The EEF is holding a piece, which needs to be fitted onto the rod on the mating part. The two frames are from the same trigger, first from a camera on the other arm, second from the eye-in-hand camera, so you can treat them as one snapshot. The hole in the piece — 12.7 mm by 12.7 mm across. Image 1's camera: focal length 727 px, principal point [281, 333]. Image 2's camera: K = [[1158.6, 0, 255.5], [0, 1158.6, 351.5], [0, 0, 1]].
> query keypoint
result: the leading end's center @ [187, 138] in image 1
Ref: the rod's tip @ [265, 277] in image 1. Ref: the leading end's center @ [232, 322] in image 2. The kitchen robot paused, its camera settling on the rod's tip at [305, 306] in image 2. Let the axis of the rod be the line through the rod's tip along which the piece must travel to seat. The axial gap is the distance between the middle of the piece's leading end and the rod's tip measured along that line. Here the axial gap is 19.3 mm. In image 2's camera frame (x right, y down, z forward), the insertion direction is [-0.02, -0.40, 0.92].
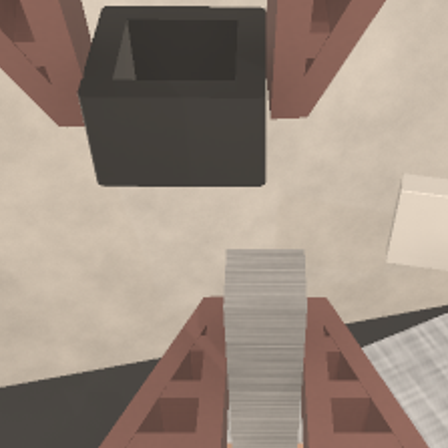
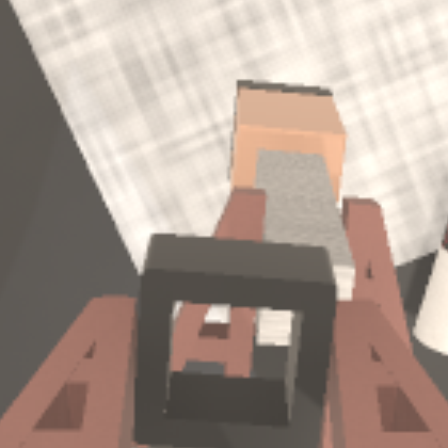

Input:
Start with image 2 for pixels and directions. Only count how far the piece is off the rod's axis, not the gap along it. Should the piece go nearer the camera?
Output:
No
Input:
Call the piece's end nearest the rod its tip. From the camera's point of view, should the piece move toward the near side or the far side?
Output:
Toward the far side.
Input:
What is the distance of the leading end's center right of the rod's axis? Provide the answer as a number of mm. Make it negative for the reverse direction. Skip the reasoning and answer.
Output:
-8.6
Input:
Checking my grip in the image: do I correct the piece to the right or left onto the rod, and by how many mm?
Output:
Right, 8.6 mm
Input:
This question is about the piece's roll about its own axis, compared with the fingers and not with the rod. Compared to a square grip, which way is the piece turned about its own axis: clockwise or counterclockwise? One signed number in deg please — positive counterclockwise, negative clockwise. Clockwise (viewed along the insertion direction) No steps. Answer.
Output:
-4
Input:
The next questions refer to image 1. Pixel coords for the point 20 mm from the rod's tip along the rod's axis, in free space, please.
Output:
[265, 157]
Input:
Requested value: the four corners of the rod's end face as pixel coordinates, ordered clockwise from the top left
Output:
[226, 249], [304, 249], [307, 307], [223, 307]
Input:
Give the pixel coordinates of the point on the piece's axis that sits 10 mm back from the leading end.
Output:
[179, 61]
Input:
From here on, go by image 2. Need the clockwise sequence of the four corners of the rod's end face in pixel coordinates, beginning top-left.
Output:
[266, 260], [355, 268], [344, 350], [257, 343]
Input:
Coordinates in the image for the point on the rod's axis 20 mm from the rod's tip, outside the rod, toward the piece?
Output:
[315, 371]
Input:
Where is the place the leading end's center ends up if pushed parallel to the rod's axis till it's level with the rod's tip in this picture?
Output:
[233, 264]
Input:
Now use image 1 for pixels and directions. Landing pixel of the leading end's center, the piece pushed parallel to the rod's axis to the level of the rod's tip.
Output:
[198, 253]
